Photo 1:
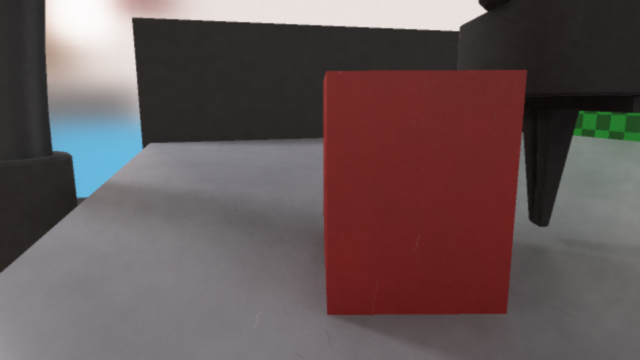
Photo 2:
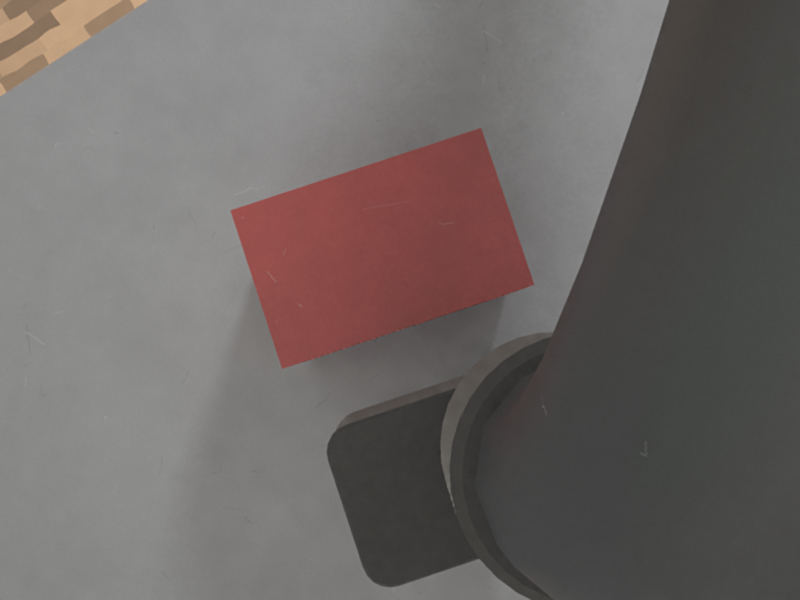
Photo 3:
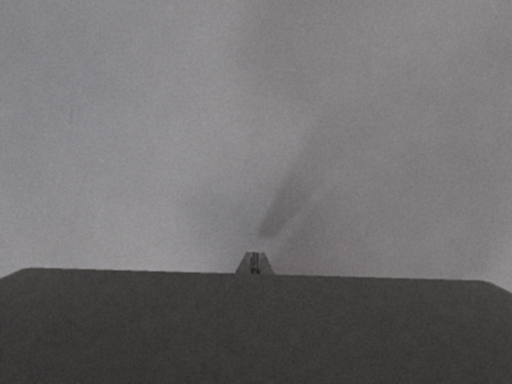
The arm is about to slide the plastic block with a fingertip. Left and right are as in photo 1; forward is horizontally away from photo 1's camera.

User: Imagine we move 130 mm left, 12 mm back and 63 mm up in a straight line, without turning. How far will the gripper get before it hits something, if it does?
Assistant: About 48 mm
